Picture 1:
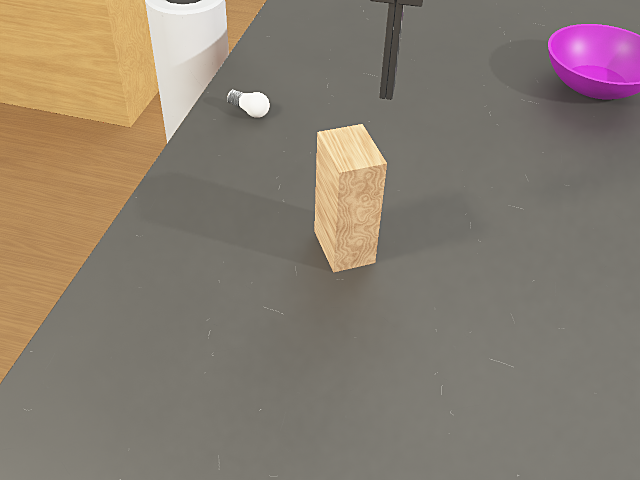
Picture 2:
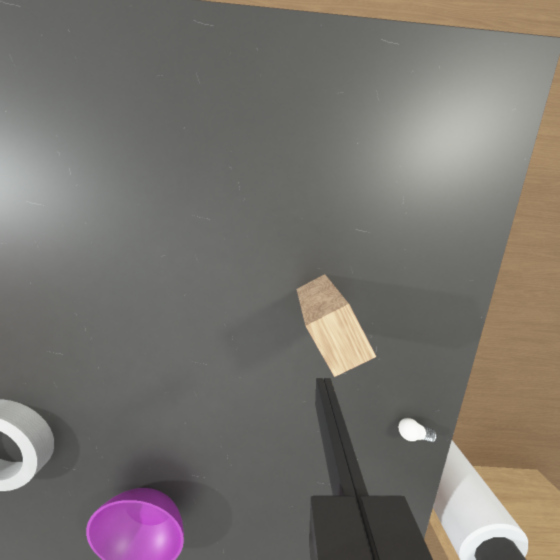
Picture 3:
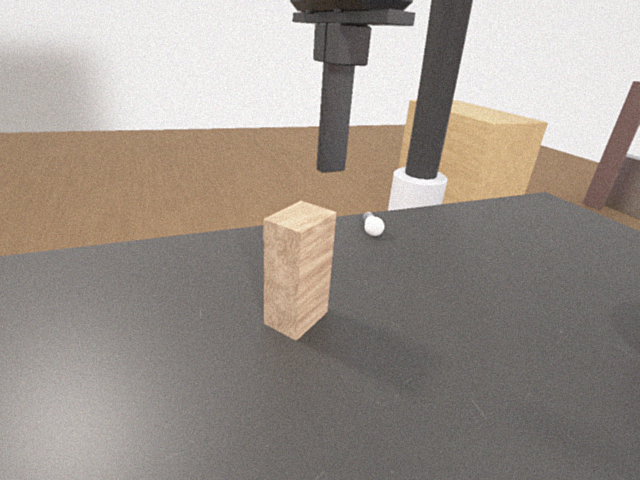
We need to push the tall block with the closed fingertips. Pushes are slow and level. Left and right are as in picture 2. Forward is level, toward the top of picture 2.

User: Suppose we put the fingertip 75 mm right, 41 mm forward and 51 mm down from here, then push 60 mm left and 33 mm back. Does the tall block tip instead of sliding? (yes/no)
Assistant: yes
